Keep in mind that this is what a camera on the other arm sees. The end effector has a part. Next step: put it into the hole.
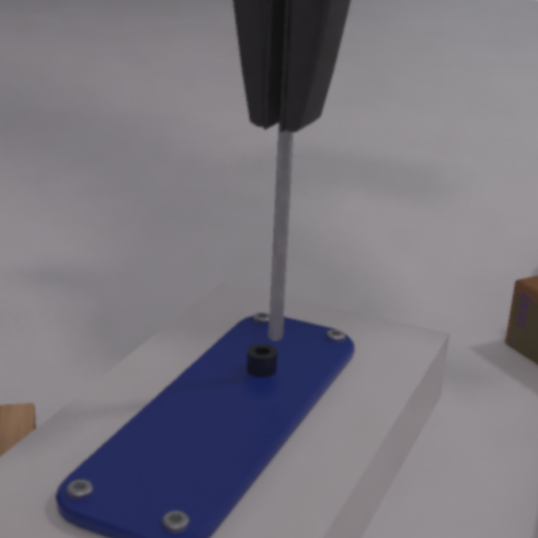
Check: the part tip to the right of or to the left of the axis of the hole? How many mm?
2.7 mm right
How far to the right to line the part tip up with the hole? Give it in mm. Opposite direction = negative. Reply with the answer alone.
-2.7
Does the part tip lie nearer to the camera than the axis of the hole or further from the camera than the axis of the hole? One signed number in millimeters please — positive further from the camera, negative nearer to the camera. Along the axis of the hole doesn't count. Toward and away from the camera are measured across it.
-1.9
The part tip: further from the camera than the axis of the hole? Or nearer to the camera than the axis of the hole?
Nearer
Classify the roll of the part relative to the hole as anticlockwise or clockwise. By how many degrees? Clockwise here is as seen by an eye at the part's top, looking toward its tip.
Hard to tell from this view: probably between 27 deg clockwise and 16 deg anticlockwise. I'd look again from closer, or from another side.
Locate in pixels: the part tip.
[275, 338]
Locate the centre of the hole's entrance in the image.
[262, 351]
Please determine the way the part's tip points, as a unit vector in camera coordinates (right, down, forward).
[-0.04, 0.91, 0.42]
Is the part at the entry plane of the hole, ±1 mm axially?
No
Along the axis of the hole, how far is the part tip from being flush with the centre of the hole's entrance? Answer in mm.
4.4 mm
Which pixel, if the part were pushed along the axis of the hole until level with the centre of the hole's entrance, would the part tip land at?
[274, 355]
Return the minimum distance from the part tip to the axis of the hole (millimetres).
3.3
